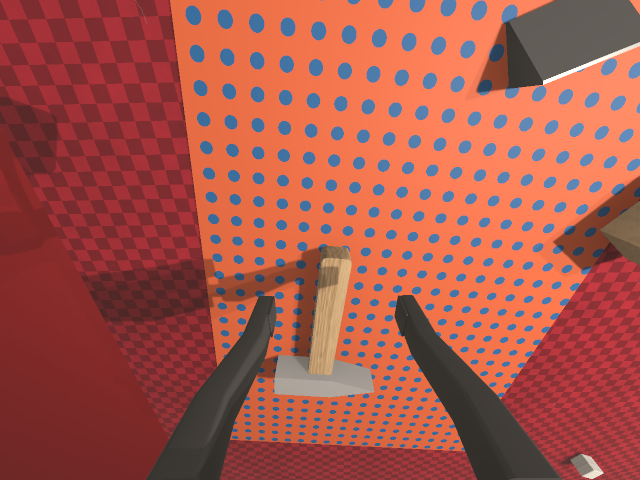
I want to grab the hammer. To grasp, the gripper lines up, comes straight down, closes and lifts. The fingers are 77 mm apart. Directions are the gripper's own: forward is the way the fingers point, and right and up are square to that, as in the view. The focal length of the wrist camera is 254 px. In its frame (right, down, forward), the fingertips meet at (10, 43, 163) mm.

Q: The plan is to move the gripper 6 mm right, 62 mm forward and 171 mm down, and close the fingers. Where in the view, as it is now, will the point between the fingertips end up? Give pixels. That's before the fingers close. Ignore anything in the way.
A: (334, 383)

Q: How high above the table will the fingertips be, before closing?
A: 10 mm

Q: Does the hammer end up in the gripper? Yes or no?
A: No

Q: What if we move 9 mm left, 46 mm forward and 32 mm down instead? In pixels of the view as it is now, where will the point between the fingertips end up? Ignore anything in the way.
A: (320, 298)

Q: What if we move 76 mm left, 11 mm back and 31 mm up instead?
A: (199, 277)

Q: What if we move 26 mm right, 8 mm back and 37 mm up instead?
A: (385, 264)

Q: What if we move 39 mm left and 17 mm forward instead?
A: (279, 289)
